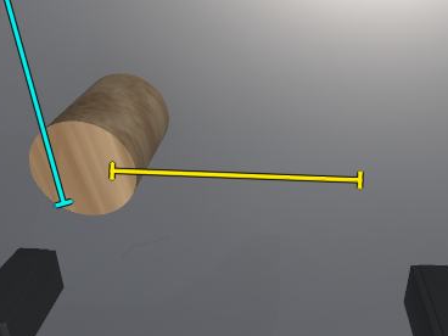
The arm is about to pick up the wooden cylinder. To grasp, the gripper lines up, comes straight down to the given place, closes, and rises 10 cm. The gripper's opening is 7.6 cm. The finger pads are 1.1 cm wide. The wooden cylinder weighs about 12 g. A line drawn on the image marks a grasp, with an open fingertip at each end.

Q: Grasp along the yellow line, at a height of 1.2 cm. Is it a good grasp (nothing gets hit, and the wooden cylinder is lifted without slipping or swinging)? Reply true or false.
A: false
